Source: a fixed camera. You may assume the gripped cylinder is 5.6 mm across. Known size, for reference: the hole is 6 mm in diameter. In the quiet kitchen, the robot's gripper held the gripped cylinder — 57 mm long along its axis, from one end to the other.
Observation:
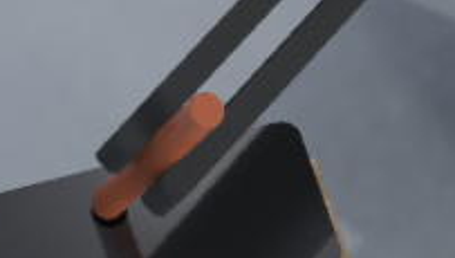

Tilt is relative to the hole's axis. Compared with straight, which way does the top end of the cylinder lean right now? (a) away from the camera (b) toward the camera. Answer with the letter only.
b
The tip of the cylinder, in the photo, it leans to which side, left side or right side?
left
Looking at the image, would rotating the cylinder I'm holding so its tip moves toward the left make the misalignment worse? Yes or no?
Yes
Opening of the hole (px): (109, 211)
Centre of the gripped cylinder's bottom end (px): (107, 203)
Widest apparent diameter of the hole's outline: 34 px
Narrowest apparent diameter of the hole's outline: 30 px
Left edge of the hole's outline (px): (92, 212)
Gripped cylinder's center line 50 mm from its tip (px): (193, 122)
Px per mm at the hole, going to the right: 5.8
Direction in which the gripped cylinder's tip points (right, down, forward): [-0.32, 0.16, 0.93]
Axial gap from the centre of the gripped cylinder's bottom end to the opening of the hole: 1.1 mm
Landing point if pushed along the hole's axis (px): (107, 206)
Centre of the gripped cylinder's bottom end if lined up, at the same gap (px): (109, 208)
